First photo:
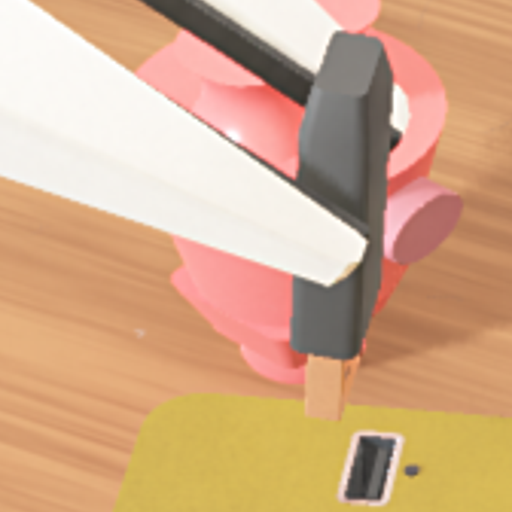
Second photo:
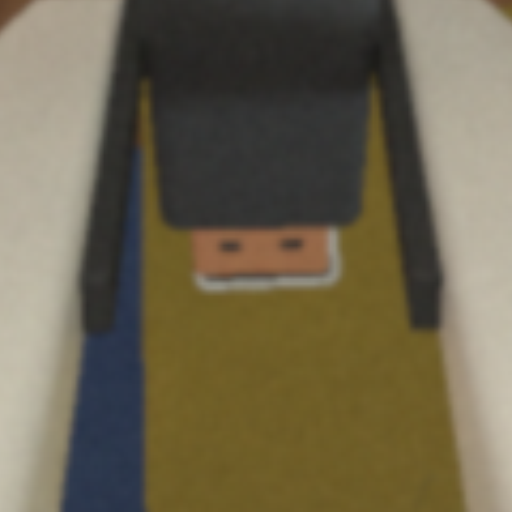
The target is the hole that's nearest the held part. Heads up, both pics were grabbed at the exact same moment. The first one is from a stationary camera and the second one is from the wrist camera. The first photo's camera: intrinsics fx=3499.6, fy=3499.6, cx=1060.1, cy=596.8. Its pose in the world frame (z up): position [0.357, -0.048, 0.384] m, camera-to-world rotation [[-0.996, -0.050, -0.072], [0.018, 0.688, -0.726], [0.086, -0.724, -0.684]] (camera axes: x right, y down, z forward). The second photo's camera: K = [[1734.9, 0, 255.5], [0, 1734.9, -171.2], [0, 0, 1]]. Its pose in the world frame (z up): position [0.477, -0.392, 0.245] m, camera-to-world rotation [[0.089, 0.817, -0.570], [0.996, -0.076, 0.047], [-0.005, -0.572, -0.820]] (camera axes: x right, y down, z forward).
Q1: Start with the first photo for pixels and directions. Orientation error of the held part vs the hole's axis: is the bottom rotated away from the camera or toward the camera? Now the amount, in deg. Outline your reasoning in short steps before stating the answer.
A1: If it were straight, the held part would be seen about 50° from end-on
It's seen about 49° from end-on
Its back end leans 50 - 49 = 1° toward the camera, so its bottom points away from the camera
=> 1° away

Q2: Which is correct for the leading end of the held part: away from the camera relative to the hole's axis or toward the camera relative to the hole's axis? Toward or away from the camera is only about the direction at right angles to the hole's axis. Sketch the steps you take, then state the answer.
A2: The first photo: bottom at (332, 389), hole at (370, 468)
The second photo: bottom at (260, 251), hole at (266, 254)
Let g be the gap along the axis, d the offset away from the first photo's camera, and s the offset to the right in the first photo
s ≈ -4.1 mm
In the first photo it looks 10.2 mm out along the axis: 0.75 g + 0.66 d = 10.2
In the second photo it looks -0.5 mm across the axis (right is positive): -0.97 d - 0.26 s = -0.5
Solving: g = 12.2 mm, d = 1.6 mm
=> away
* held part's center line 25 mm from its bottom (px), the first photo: (340, 234)
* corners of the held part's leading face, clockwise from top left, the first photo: (323, 355), (359, 362), (340, 423), (304, 417)
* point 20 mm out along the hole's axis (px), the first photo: (362, 347)
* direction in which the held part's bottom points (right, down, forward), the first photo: [-0.18, 0.71, 0.68]
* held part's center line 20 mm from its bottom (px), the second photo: (259, 138)
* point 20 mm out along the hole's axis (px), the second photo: (266, 171)
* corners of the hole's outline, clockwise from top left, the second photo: (202, 233), (327, 228), (331, 276), (203, 282)
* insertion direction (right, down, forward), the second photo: [0.01, 0.57, 0.82]
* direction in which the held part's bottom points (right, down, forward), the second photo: [0.00, 0.65, 0.76]
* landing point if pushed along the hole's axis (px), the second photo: (260, 298)
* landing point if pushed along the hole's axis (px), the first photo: (337, 461)
